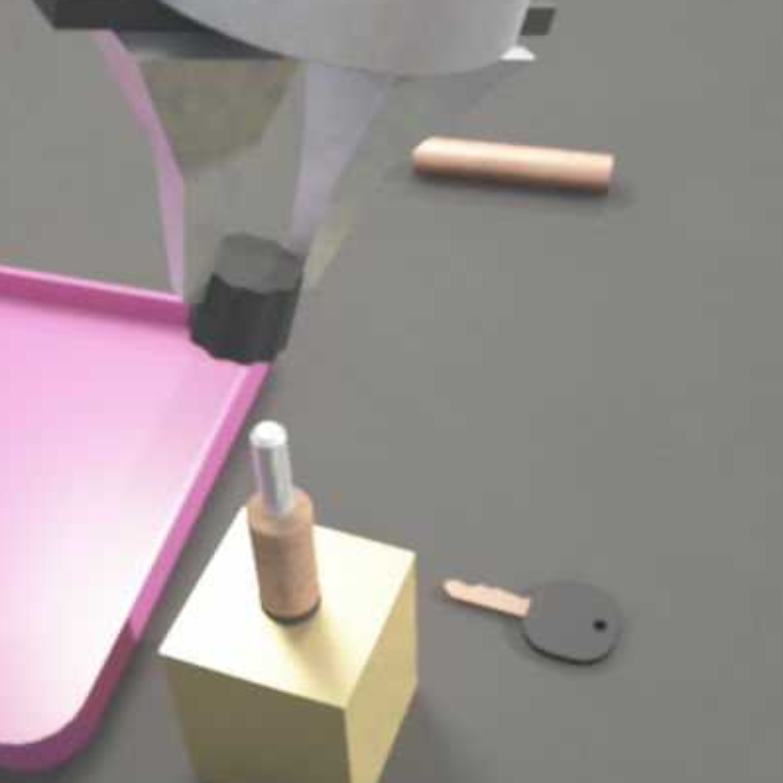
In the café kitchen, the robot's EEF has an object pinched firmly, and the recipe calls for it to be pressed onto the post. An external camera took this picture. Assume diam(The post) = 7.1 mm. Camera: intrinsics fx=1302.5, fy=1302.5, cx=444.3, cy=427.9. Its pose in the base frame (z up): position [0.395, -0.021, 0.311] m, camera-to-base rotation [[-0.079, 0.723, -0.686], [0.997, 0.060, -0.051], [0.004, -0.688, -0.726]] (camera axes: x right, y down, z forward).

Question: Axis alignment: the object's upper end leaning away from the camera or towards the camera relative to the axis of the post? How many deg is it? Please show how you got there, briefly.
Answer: Lower end at [236, 334]
10 mm back along its center line: [246, 291]
If it were straight, that would be at [230, 294]
The difference has a component of 2.7 px away from the camera
At about 3.52 px/mm, that's 2.7 / 3.52 = 0.8 mm
Its upper end leans asin(0.8 / 10) = 5° that way, so its lower end points towards the camera
Answer: away, 5°

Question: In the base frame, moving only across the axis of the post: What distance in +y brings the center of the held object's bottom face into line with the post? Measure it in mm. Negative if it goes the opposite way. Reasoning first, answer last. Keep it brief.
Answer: Move right ≈ 3.3 mm, along [-0.28, 0.96, 0.00]
Move away from the camera ≈ -1.0 mm, along [-0.96, -0.28, 0.00]
y: 3.3 × 0.96 + -1.0 × -0.28 = 3.4 mm
Answer: +3.4

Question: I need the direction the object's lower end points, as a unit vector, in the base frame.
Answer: [0.15, -0.26, -0.95]

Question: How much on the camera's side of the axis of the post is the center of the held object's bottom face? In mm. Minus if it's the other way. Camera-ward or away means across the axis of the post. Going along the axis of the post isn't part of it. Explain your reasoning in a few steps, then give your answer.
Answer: Lower end at [236, 334], post at [267, 430]
Gap along the axis ≈ 26.0 mm
Pushed straight on, it lands at [250, 429]
Its miss has a component of 3.5 px away from the camera
Scale that way ≈ 3.53 px/mm
Offset = 3.5 / 3.53 = 1.0 mm
Answer: -1.0

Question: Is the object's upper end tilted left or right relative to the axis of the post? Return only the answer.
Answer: right

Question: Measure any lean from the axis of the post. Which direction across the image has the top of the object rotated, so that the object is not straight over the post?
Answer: Right

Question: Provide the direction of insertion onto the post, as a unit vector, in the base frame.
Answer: [0.00, 0.00, -1.00]

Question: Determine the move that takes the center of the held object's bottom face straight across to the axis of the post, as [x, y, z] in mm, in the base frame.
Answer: [0.1, 3.4, 0.0]
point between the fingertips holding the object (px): [244, 291]
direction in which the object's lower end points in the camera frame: [-0.28, 0.75, 0.60]
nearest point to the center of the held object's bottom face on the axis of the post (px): [254, 335]
